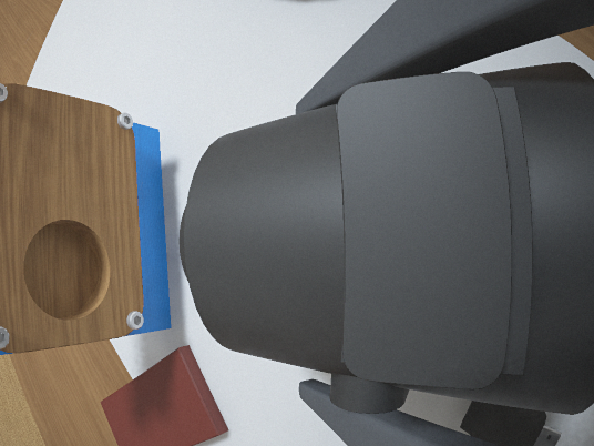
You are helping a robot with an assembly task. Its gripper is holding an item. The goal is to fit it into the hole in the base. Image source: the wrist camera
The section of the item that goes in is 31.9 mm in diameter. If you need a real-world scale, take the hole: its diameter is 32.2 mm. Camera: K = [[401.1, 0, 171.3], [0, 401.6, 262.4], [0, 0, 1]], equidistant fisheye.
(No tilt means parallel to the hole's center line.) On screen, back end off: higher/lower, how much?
Lower, 5°
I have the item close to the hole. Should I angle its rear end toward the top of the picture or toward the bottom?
Top
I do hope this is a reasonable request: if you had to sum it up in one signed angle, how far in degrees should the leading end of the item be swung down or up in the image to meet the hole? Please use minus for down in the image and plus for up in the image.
-5°
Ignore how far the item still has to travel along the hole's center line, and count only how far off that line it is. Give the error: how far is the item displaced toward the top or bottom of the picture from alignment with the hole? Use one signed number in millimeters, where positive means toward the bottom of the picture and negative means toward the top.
-2.1 mm
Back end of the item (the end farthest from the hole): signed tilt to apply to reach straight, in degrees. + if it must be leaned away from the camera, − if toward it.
-6°
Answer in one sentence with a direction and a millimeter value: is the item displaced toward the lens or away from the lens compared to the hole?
It is displaced 6.7 mm away from the lens.
